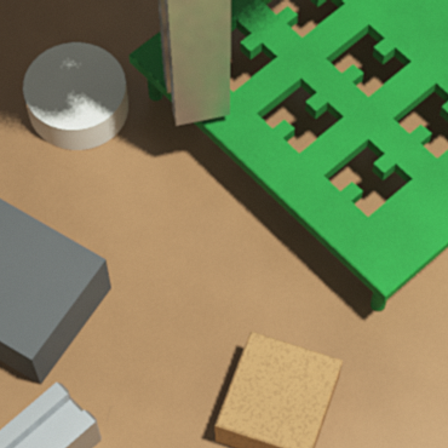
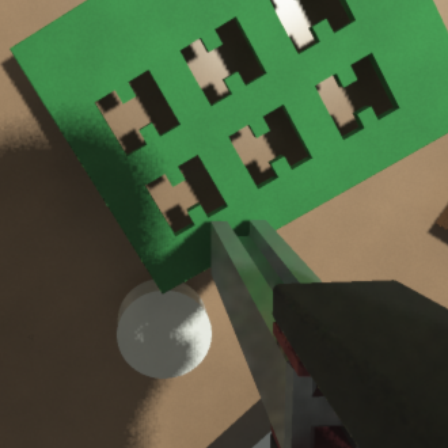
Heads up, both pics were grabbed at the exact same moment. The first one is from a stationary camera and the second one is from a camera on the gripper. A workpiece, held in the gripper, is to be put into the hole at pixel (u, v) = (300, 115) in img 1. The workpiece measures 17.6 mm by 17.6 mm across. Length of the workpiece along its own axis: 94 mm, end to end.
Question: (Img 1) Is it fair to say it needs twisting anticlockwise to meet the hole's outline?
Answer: Yes
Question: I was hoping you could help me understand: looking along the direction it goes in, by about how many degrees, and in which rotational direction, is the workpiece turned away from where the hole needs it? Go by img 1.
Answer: 29.2° clockwise
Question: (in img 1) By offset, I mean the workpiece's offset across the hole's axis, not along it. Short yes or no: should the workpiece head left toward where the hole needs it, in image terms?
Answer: No
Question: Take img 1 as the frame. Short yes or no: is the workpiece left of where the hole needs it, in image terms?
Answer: Yes
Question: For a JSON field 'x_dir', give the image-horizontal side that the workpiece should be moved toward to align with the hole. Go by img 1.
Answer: right
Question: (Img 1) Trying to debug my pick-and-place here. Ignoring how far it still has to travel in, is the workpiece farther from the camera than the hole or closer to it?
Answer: Farther
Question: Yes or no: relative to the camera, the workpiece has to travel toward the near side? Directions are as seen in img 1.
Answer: Yes
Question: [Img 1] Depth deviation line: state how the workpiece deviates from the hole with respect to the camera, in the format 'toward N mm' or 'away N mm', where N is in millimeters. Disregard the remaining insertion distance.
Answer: away 3 mm
